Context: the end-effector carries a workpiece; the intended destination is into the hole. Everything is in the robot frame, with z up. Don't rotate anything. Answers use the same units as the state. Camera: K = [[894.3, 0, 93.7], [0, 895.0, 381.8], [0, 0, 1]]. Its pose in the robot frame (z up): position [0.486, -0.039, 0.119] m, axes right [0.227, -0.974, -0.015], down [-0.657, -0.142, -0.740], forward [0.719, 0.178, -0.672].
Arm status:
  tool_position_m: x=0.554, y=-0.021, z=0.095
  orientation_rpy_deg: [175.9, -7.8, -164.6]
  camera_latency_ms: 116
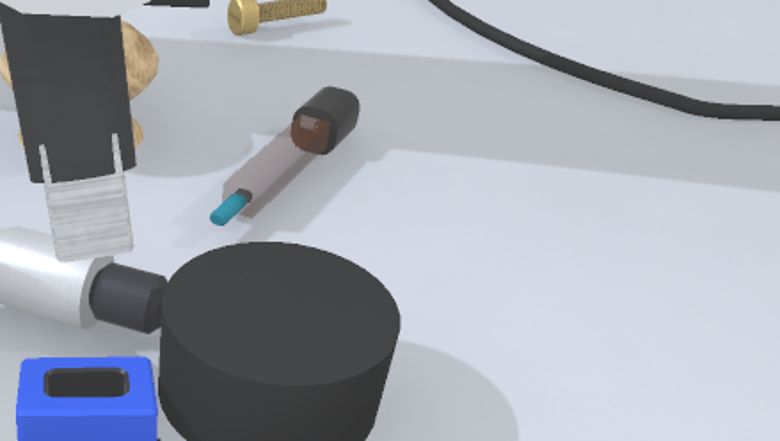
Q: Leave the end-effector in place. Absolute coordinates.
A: x=0.554, y=-0.021, z=0.095
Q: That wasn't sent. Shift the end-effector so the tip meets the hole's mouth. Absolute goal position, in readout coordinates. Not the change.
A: x=0.553, y=-0.020, z=0.081
